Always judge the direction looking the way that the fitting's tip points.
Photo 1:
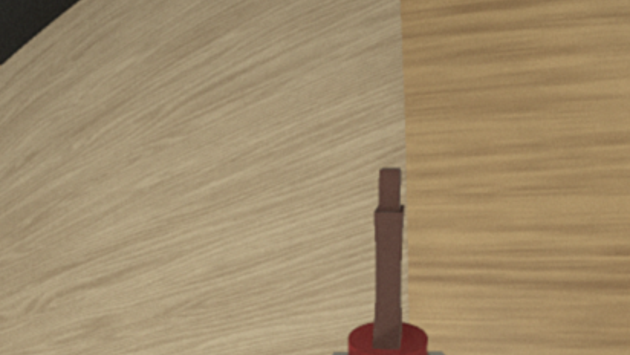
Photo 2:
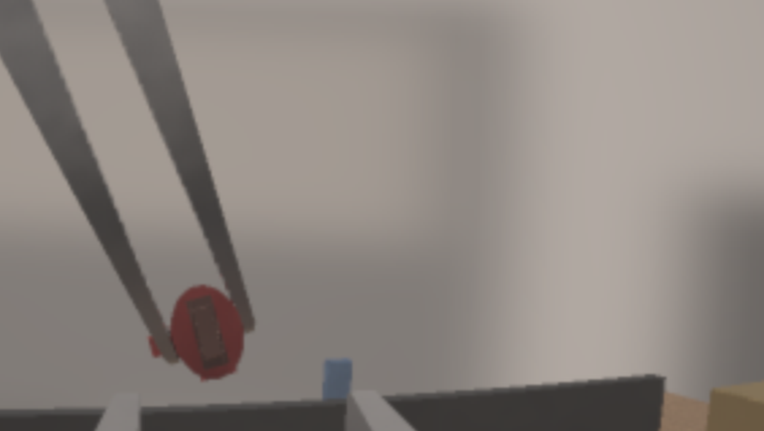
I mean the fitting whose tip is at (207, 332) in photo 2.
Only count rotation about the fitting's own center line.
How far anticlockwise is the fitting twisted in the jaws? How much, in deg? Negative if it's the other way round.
7.4
